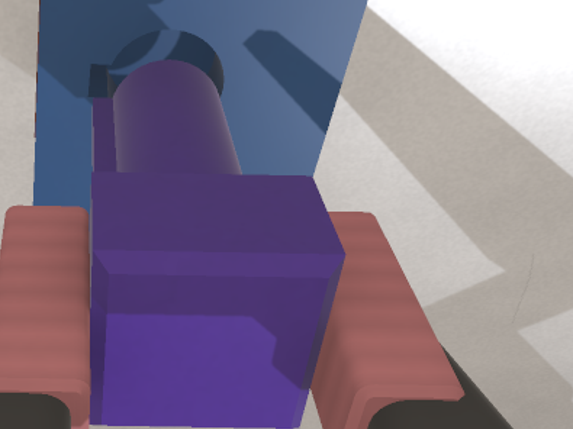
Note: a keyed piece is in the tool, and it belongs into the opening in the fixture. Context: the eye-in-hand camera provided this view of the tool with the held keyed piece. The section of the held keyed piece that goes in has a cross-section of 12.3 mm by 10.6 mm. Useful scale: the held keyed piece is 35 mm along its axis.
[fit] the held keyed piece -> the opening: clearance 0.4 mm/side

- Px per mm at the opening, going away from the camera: 9.2
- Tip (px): [165, 112]
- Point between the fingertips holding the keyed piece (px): [186, 247]

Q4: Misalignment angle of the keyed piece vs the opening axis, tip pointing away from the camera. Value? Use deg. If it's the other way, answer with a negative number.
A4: +4

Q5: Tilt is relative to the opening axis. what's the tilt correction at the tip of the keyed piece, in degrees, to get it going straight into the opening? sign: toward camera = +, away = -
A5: +4°

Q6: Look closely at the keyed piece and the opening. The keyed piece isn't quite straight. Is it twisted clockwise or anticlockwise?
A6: anticlockwise

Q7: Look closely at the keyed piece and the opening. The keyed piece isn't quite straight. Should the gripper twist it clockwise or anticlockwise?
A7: clockwise
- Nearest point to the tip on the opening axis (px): [167, 99]
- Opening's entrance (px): [165, 85]

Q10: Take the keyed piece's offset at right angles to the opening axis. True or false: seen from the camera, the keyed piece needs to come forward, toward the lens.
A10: True

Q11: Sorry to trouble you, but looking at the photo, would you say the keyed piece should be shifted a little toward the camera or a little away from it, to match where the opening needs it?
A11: toward

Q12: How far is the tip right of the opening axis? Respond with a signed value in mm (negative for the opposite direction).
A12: -0.4
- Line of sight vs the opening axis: 29°
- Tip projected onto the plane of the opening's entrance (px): [163, 98]
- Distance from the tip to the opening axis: 1.4 mm
